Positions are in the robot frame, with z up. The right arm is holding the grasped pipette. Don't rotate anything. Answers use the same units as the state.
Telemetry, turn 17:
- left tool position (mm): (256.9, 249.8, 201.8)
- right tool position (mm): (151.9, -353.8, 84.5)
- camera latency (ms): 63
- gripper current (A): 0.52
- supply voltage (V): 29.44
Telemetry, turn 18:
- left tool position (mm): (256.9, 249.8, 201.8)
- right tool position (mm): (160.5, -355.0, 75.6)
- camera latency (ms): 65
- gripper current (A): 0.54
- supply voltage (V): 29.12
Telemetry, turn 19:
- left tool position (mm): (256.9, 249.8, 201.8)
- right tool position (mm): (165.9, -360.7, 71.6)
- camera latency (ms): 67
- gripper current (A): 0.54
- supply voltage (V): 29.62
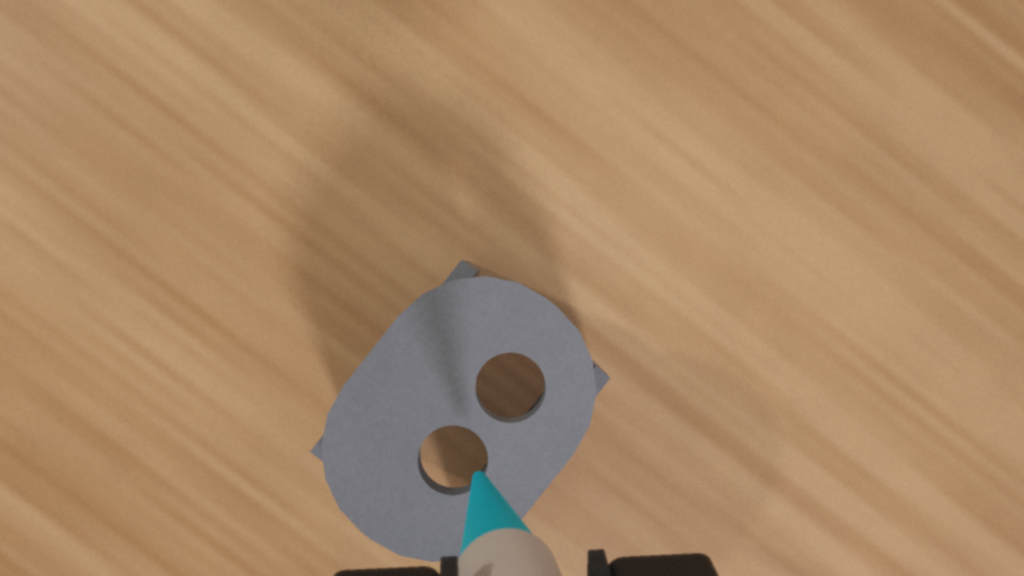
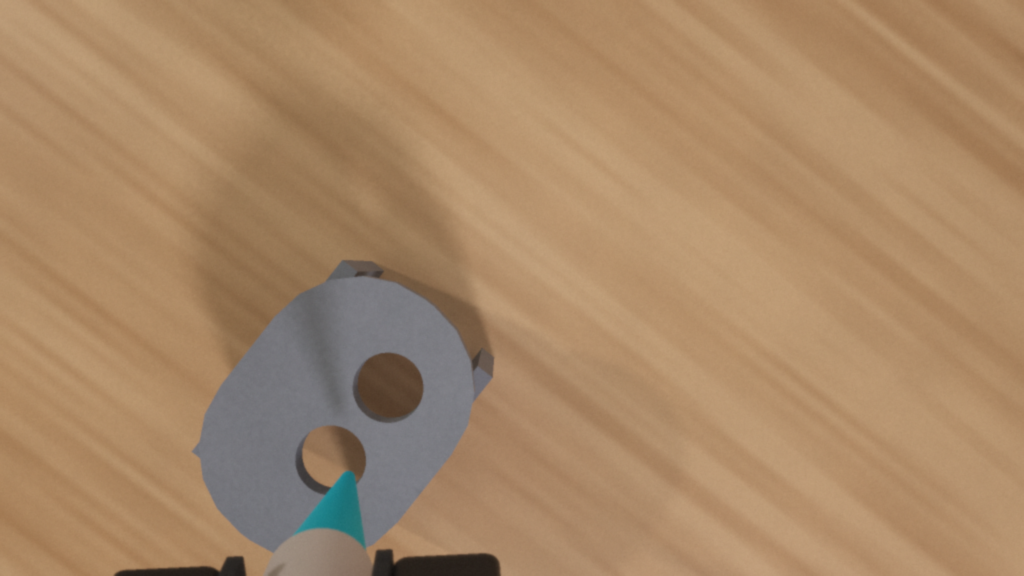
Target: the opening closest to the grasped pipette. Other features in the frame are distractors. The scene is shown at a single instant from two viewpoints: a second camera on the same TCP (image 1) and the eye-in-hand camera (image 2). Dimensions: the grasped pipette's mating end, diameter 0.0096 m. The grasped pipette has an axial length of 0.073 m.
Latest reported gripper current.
0.54 A
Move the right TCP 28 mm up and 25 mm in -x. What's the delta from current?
(-25.0, 0.0, 28.0)
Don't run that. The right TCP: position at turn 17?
(151.9, -353.8, 84.5)
